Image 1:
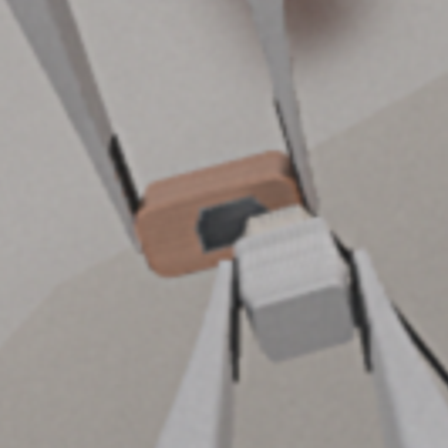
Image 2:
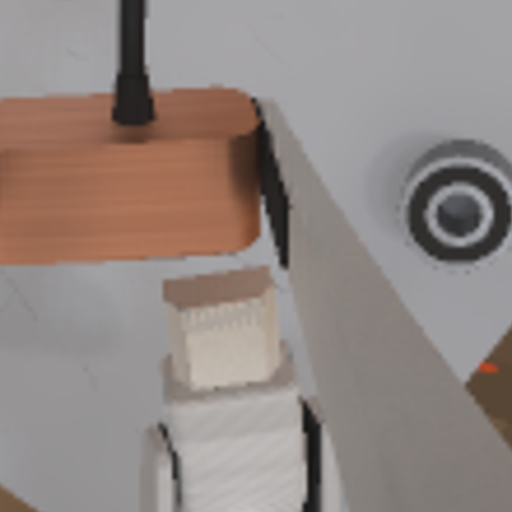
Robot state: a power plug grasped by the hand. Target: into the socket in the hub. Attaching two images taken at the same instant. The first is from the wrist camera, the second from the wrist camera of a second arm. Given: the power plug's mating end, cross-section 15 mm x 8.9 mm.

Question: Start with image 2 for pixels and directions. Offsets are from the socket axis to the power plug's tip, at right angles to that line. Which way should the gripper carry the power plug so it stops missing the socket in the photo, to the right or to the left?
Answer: It should carry it to the left.
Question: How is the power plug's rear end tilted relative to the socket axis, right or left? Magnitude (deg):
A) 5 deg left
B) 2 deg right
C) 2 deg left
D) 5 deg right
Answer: D
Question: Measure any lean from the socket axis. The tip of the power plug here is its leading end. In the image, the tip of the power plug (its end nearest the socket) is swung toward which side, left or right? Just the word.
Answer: left
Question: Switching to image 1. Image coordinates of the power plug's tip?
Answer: [279, 229]
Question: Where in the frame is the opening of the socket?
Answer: [232, 223]
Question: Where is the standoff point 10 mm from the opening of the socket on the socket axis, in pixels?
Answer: [231, 242]
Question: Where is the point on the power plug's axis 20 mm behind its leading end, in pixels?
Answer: [290, 272]
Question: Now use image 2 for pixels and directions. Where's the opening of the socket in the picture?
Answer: [139, 232]
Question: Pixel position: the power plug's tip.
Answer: [218, 287]
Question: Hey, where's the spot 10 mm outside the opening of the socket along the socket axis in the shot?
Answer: [142, 297]
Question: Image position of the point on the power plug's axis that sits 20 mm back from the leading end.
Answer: [232, 403]
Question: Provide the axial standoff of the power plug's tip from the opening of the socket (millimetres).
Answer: 9.3
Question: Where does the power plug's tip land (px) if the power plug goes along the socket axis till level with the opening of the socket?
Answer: [216, 227]
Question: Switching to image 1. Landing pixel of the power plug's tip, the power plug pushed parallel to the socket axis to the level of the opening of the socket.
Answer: [278, 212]
